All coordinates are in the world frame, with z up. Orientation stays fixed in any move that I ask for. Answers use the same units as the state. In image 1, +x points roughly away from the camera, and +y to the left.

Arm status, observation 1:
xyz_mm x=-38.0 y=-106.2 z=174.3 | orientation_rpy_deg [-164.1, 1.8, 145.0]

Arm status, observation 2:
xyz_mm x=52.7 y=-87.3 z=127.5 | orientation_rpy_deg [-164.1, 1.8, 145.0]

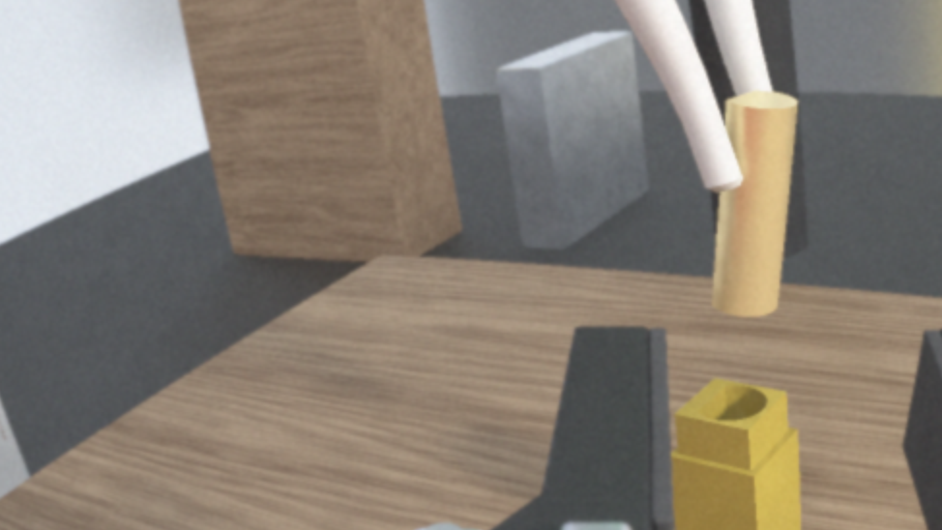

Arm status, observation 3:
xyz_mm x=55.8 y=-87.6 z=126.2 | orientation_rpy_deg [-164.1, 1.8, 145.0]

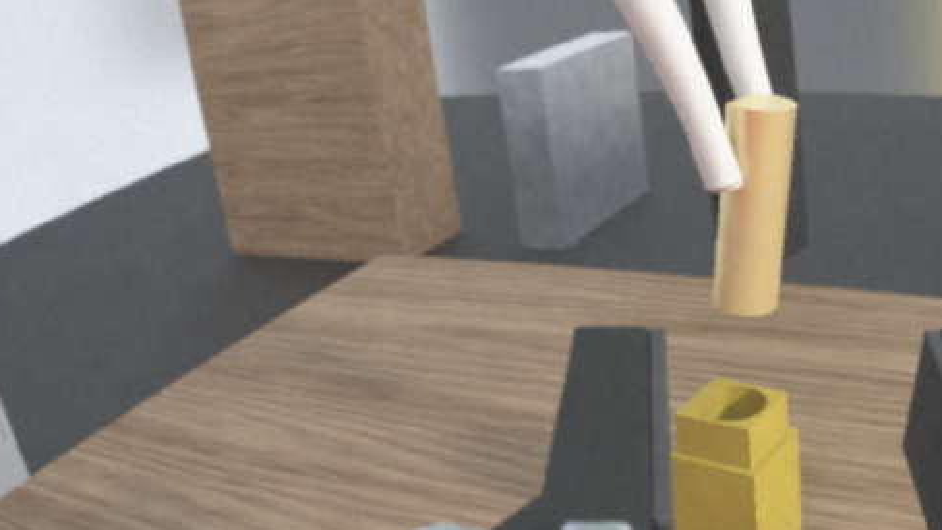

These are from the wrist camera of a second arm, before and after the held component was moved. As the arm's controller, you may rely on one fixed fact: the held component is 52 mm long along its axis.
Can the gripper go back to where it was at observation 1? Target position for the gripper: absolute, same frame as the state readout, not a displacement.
x=-38.0 y=-106.2 z=174.3
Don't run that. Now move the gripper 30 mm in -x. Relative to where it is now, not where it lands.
x=-30.0 y=0.0 z=0.0
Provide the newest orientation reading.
[-164.1, 1.8, 145.0]
